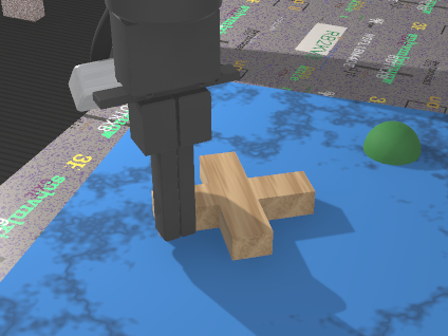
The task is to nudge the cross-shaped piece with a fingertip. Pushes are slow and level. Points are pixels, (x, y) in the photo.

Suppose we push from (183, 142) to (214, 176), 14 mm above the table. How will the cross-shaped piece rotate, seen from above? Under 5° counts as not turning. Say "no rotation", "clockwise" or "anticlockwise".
no rotation
